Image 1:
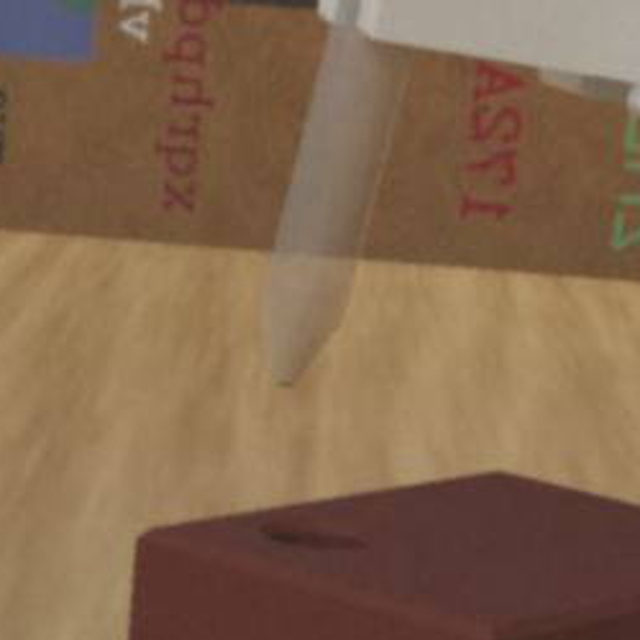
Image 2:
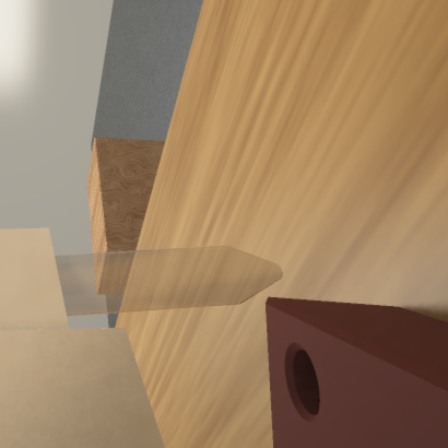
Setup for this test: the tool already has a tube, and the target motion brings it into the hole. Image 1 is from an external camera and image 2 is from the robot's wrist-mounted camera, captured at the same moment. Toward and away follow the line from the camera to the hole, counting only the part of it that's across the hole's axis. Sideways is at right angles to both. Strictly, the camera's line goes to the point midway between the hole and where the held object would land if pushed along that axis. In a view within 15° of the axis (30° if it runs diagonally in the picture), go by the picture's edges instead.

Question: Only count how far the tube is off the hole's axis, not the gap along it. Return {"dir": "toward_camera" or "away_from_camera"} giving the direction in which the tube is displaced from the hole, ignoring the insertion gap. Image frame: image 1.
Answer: {"dir": "away_from_camera"}
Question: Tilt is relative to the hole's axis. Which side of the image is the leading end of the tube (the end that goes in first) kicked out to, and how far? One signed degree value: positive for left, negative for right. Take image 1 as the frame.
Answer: 9°
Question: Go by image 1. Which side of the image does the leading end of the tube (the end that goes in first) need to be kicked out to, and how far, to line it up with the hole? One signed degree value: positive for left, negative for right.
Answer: -9°
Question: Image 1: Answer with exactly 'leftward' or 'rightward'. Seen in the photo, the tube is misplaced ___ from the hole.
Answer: leftward
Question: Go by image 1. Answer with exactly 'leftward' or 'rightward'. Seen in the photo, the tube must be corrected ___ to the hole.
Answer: rightward
